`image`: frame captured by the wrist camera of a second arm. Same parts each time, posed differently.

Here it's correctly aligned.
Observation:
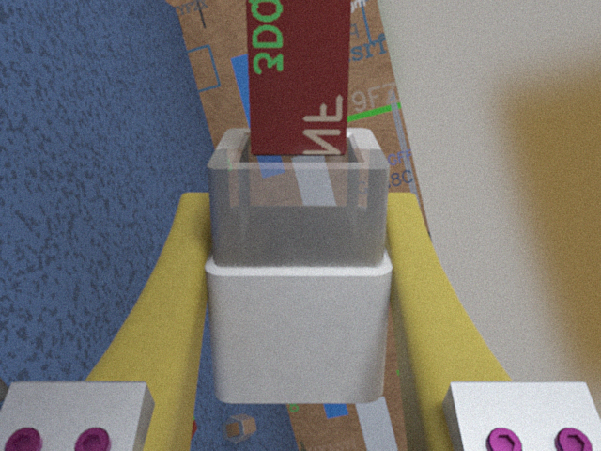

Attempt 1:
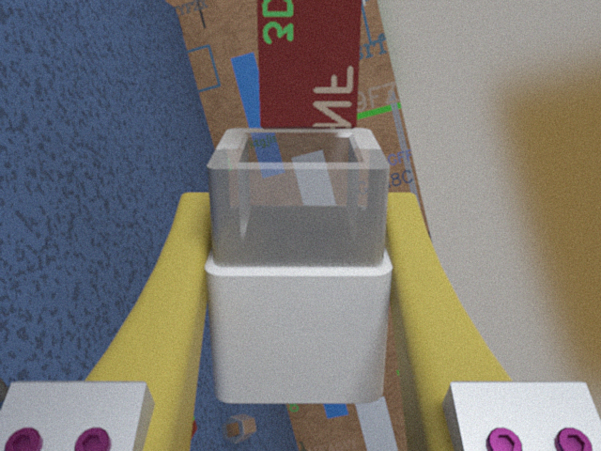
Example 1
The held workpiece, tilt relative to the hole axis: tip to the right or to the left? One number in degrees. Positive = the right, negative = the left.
0
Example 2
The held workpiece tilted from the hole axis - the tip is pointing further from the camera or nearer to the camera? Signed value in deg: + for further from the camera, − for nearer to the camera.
0
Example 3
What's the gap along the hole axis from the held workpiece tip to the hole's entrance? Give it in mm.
4.8 mm

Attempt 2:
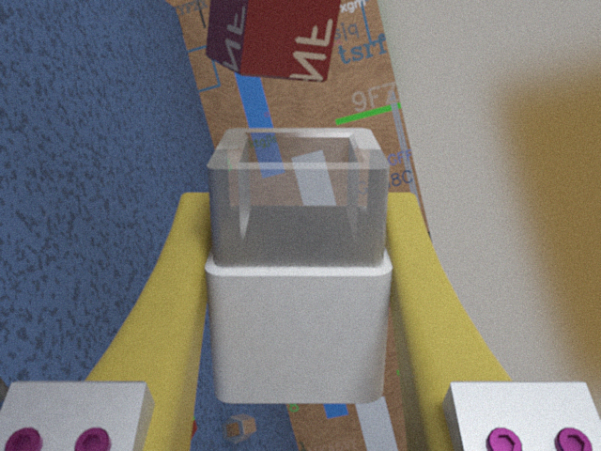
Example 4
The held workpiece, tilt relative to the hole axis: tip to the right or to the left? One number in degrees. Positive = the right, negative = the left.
-9
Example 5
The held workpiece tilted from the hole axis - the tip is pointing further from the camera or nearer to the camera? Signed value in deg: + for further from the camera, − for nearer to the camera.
1
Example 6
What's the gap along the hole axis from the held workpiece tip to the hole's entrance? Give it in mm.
13.6 mm

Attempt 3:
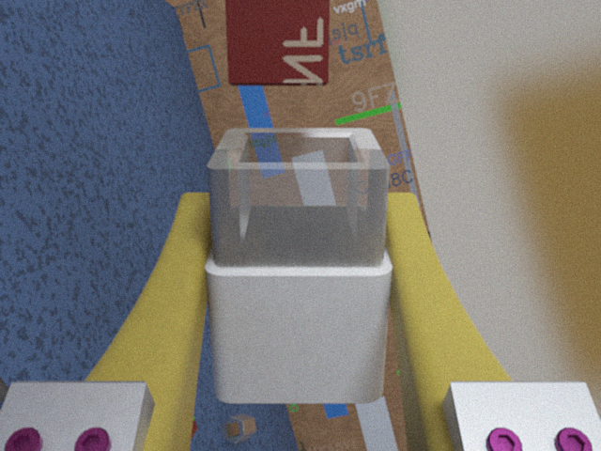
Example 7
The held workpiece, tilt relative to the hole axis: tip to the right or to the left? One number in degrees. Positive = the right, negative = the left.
0
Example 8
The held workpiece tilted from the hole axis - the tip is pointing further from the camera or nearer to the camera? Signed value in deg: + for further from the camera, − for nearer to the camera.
-5
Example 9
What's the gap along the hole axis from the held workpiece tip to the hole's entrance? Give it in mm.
11.4 mm

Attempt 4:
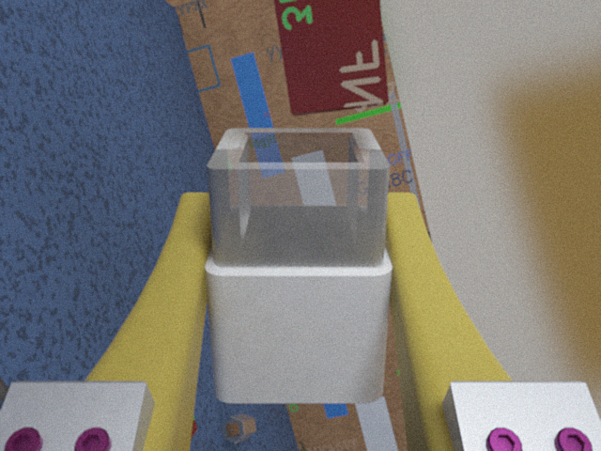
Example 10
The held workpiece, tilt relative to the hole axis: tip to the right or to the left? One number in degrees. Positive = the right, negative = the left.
9
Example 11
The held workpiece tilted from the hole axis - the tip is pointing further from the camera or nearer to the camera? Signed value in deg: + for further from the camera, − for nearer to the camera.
0
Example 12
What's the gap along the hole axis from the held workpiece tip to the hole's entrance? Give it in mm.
8.1 mm

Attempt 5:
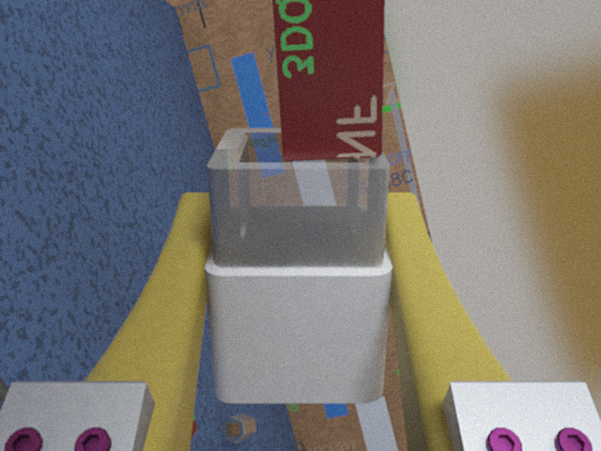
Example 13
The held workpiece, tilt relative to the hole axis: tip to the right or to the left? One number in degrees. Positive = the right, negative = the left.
3
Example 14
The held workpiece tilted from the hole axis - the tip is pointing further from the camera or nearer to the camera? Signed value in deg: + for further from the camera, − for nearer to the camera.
4
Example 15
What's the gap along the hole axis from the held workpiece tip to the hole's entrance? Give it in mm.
1.1 mm

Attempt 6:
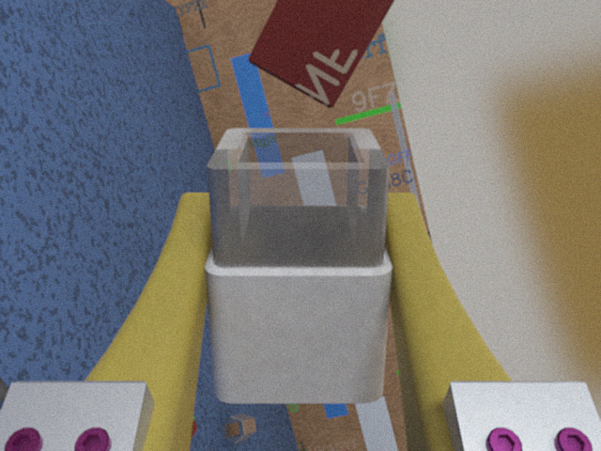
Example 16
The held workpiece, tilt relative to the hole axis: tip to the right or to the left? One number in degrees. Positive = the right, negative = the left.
-29
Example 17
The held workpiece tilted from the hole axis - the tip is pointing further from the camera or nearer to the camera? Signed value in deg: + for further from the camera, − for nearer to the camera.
-2
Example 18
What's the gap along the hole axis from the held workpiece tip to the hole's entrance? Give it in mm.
11.5 mm

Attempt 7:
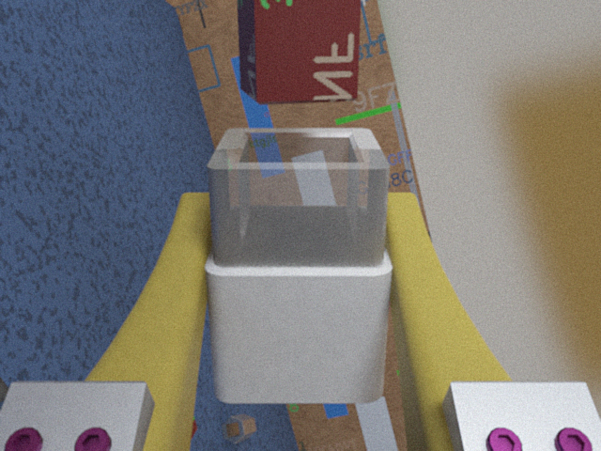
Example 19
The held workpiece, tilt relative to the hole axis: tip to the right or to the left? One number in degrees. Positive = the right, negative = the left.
0
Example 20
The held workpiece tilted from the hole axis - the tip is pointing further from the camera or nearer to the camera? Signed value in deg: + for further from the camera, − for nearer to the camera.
-1
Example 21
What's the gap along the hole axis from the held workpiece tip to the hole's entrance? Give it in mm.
9.9 mm
